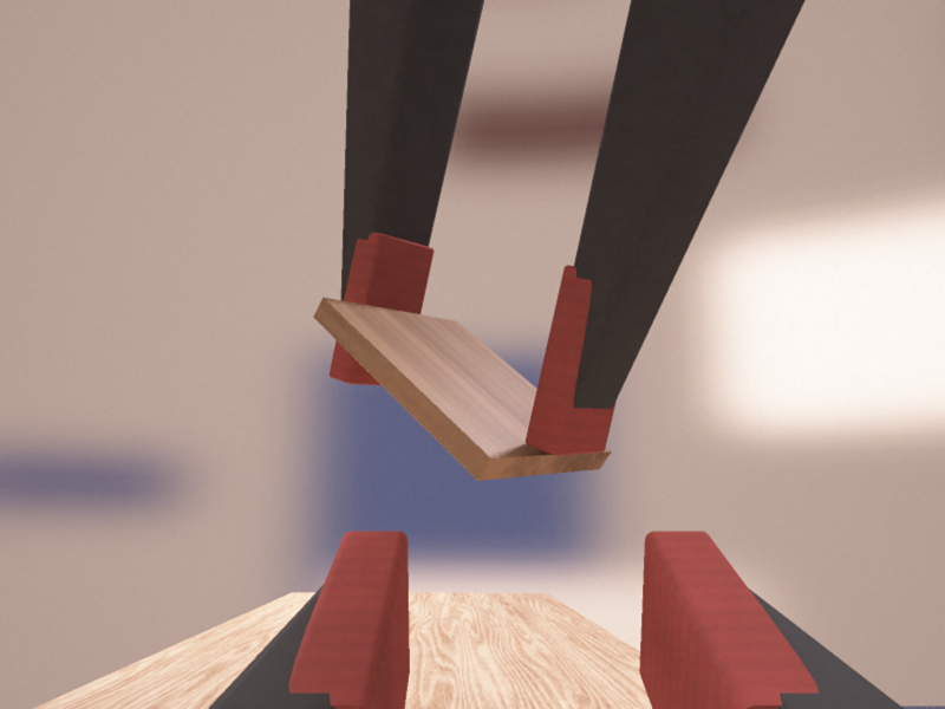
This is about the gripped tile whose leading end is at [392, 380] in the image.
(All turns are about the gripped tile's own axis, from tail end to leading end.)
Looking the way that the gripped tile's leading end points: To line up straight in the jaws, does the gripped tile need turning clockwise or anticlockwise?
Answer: clockwise
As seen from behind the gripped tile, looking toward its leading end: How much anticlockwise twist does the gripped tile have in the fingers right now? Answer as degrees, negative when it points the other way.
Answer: 21
